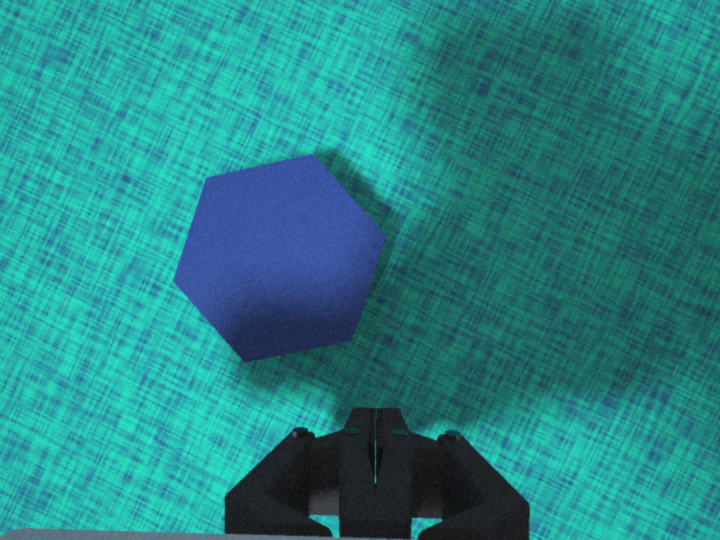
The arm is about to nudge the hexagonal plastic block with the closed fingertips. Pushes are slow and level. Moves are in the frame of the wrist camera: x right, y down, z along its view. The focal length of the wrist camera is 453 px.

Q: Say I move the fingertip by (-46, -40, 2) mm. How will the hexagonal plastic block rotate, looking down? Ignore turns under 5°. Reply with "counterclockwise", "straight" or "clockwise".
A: clockwise
